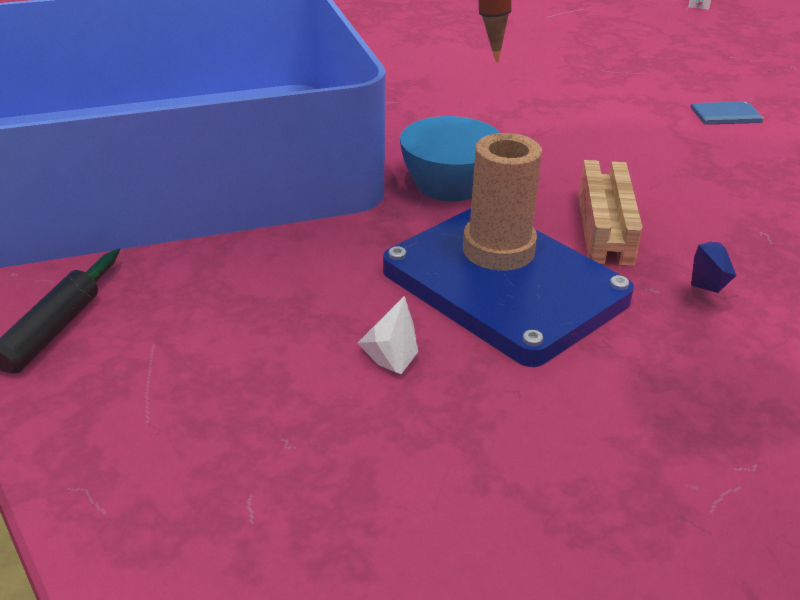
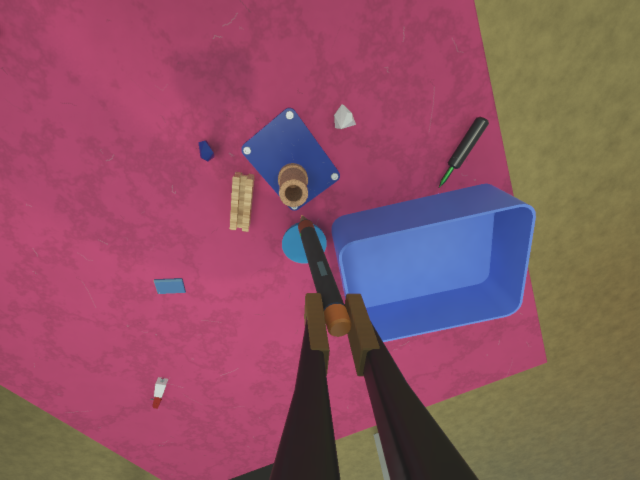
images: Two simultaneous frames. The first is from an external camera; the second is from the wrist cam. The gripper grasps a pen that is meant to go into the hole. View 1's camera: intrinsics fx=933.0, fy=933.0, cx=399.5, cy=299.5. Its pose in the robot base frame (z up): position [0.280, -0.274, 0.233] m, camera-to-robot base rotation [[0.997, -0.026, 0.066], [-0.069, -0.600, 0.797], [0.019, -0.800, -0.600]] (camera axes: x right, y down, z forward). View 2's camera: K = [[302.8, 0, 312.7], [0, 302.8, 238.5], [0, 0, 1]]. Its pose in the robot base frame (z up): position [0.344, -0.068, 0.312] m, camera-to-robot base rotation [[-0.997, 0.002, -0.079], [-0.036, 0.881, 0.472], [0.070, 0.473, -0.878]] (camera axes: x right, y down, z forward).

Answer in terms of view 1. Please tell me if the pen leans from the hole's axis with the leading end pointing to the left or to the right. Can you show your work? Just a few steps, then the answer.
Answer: Leading end at x=497, y=61
10 mm back along its center line: x=496, y=32
If it were straight, that would be at x=499, y=33
The difference has a component of 3.6 px to the left
At about 3.05 px/mm, that's 3.6 / 3.05 = 1.2 mm
Its rear end leans asin(1.2 / 10) = 7° that way, so its leading end points to the right
=> right
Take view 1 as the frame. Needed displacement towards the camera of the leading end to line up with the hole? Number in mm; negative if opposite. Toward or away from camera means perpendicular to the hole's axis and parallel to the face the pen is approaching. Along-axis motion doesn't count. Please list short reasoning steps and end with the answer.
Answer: View 1: leading end at x=497, y=61, hole at x=508, y=147
View 2: leading end at x=301, y=215, hole at x=293, y=193
Let g be the gap along the axis, d the offset away from view 1's camera, and s the offset to the right in view 1
s ≈ -6.7 mm
In view 1 it looks 27.8 mm out along the axis: 0.89 g + 0.46 d + 0.01 s = 27.8
In view 2 it looks 15.7 mm out along the axis: 0.34 g + 0.91 d - 0.22 s = 15.7
Solving: g = 28.8 mm, d = 4.9 mm
=> +4.9
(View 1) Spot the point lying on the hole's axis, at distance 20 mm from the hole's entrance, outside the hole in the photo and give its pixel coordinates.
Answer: x=514, y=93
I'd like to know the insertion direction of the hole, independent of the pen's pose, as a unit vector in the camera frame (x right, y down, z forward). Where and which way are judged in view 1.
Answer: [-0.02, 0.80, 0.60]
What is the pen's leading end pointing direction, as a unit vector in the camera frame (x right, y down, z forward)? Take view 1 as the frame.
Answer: [0.10, 0.81, 0.57]
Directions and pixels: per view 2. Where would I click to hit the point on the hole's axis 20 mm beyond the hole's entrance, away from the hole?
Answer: x=293, y=203
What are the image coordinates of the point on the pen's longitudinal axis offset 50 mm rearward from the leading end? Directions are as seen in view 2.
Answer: x=314, y=252
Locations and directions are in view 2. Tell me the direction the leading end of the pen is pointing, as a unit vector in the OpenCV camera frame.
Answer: [-0.18, -0.50, 0.84]
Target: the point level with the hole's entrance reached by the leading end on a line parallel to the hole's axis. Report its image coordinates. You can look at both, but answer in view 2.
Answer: x=300, y=200
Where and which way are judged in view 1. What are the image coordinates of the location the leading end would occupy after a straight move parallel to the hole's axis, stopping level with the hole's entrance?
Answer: x=490, y=139
